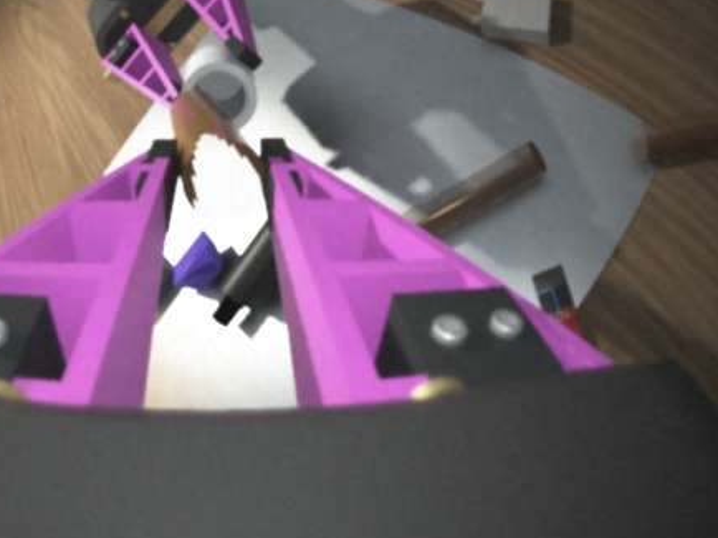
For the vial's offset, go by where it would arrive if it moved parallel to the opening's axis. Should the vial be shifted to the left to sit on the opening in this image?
No
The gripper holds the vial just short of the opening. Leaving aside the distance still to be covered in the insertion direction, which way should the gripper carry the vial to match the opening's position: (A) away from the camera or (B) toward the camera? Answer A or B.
B
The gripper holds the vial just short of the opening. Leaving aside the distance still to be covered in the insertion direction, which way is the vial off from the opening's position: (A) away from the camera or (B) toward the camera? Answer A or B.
A
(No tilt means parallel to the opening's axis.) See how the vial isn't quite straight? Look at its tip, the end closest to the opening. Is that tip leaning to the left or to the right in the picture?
Left
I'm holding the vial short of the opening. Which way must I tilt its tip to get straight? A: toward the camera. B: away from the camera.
A
